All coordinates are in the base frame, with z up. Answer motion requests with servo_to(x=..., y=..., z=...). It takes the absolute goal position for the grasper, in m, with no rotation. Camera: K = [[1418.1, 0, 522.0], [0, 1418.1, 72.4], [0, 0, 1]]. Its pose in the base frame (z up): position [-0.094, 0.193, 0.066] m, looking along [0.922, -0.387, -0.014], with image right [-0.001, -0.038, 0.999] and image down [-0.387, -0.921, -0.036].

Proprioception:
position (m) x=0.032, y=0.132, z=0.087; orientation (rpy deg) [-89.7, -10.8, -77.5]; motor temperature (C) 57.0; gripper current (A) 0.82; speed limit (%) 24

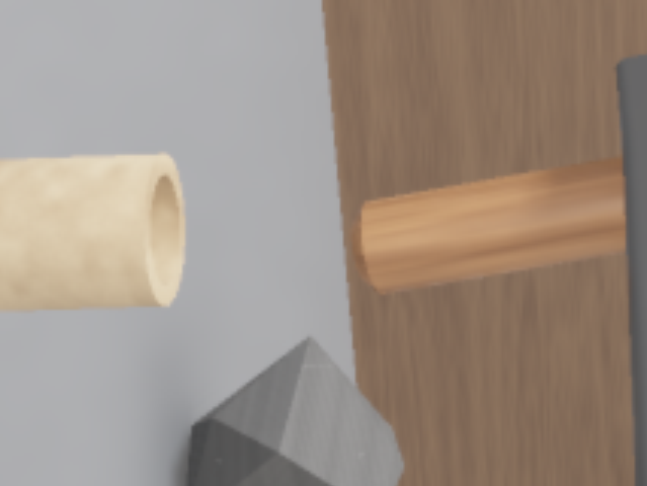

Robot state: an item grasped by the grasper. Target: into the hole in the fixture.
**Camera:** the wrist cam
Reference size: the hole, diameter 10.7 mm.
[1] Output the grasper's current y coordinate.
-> 0.132 m

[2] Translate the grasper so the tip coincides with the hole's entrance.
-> servo_to(x=0.030, y=0.136, z=0.069)
